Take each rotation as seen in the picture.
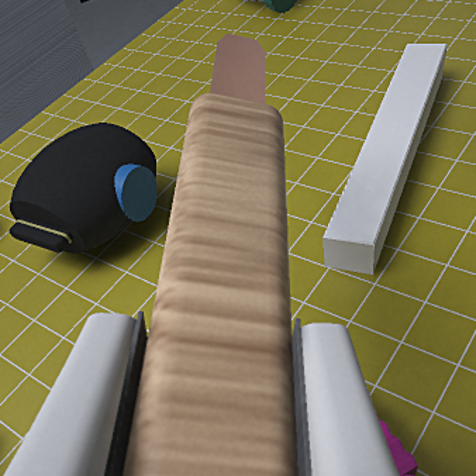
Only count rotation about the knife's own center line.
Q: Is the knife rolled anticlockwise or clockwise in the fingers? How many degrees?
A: 7° clockwise
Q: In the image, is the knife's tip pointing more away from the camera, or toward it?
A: Away
